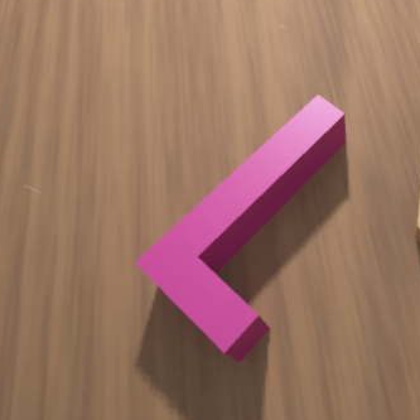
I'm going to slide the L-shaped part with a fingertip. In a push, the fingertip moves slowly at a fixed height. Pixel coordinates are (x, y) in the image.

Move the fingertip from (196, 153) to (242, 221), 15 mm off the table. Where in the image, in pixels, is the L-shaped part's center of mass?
(246, 220)

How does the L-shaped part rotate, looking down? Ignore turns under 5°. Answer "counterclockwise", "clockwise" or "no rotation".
no rotation
